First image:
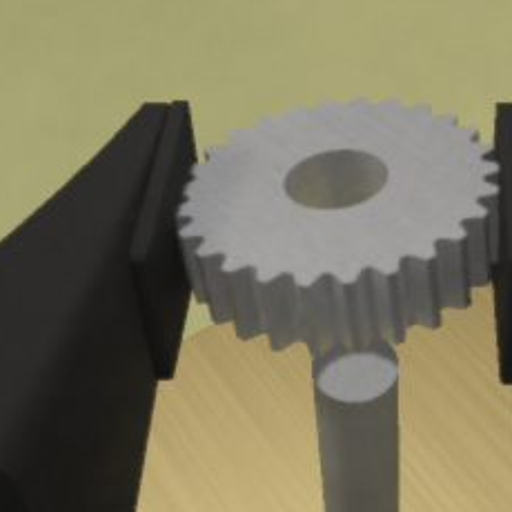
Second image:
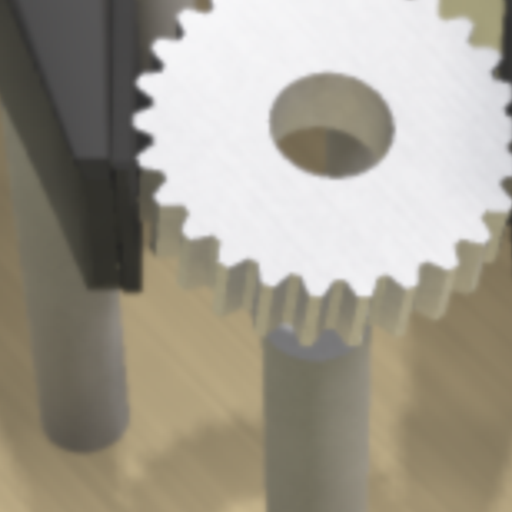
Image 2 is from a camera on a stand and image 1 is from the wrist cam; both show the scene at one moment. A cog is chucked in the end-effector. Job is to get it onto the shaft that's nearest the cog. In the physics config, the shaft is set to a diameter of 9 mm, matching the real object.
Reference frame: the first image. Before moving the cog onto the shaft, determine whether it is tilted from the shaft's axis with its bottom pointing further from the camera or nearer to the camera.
Nearer
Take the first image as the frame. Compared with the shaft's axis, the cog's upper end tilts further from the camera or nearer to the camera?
Further
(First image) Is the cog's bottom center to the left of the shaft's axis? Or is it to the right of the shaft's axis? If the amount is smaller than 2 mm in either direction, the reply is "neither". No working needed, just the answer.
neither
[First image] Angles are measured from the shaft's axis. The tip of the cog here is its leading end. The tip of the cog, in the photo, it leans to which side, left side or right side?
right
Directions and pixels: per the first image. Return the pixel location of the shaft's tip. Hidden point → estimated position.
(355, 364)
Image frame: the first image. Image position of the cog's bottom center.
(345, 244)
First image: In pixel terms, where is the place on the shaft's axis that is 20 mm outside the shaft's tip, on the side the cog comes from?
(348, 230)
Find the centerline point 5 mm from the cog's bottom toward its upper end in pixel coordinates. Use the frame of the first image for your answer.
(339, 200)
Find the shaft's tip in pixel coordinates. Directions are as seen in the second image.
(316, 316)
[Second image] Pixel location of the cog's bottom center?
(322, 178)
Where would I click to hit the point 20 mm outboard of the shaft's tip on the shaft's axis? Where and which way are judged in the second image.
(316, 151)
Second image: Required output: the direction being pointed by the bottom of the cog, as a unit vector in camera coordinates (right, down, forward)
[-0.13, 0.48, 0.87]
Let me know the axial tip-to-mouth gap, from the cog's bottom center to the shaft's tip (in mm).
17.5 mm
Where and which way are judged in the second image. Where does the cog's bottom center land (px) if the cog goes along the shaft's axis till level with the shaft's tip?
(321, 321)
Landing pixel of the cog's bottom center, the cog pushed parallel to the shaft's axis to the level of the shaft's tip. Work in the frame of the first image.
(351, 360)
